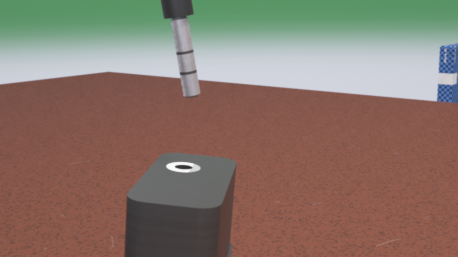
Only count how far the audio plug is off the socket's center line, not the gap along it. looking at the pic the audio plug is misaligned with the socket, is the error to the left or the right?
to the right
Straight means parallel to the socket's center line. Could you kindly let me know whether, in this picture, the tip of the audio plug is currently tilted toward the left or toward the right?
The tip is tilted toward the right.
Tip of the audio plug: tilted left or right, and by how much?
Right by 12.9°
